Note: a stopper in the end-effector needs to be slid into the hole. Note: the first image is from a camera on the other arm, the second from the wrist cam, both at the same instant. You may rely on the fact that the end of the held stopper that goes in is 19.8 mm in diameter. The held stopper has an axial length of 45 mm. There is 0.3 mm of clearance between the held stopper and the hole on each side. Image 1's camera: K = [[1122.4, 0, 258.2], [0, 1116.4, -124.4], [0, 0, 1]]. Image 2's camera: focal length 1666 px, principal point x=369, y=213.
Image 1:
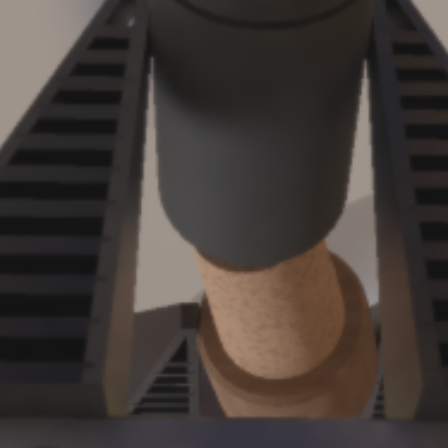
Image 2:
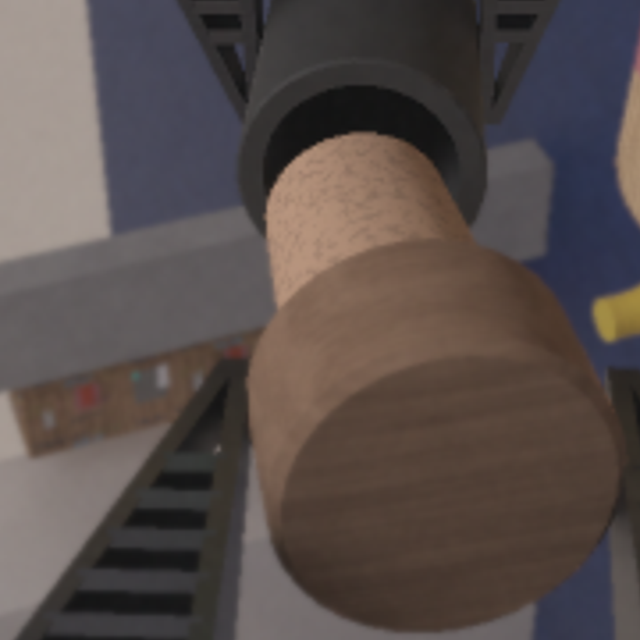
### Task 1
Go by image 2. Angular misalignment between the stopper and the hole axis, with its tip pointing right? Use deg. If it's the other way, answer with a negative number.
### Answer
-11
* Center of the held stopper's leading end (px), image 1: x=250, y=214
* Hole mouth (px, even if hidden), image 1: x=253, y=181
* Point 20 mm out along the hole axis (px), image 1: x=249, y=261
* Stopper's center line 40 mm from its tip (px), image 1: x=291, y=351
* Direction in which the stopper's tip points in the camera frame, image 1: [-0.16, -0.75, -0.64]
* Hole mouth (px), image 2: x=361, y=175
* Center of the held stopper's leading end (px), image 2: x=357, y=216
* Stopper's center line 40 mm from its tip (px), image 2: x=439, y=463
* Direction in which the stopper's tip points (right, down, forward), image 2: [-0.16, -0.47, 0.87]
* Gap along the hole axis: 8.3 mm
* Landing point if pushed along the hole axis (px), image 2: x=360, y=177
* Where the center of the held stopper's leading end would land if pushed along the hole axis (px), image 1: x=252, y=180
